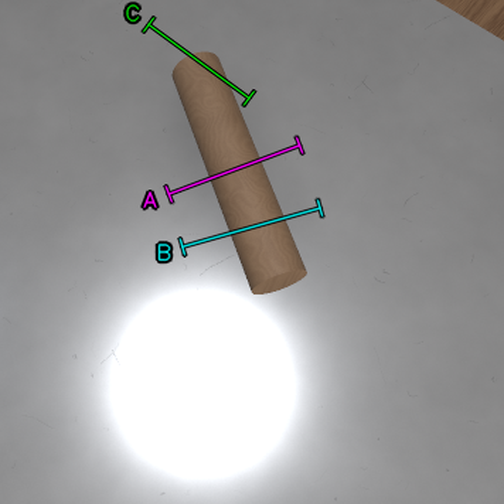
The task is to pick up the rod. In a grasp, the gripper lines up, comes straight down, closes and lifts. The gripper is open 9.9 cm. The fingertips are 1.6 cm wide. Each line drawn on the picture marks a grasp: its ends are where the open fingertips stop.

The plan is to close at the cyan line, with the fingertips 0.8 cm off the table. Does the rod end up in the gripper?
Yes.
